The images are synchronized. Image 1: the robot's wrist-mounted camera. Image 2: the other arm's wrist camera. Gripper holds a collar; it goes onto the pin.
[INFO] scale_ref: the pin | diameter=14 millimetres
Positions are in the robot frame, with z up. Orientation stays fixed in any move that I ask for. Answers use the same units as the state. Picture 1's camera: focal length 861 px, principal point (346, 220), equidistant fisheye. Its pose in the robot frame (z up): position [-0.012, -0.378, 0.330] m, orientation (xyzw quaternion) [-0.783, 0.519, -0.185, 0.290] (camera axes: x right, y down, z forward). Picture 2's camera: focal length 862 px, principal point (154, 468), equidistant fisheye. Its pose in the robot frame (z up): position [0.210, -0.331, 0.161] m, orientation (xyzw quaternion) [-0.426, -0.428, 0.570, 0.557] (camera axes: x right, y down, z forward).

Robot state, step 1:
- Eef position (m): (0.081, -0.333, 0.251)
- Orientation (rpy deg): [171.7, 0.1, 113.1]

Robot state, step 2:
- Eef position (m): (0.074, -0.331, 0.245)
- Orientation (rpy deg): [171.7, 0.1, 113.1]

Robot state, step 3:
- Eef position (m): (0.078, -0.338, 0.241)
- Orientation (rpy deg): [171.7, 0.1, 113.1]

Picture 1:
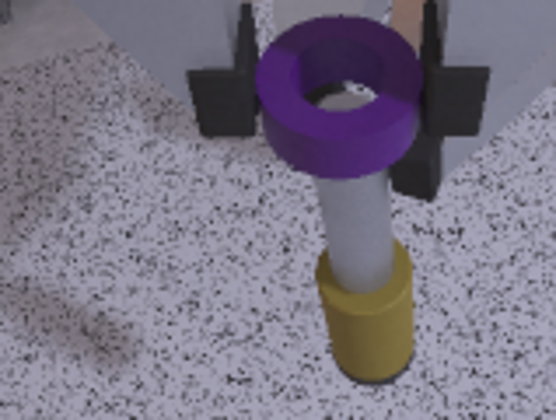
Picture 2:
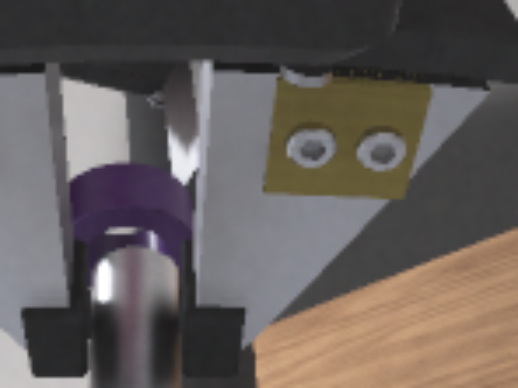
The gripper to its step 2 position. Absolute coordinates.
(0.074, -0.331, 0.245)
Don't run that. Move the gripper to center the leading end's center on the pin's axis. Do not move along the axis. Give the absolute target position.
(0.083, -0.336, 0.242)
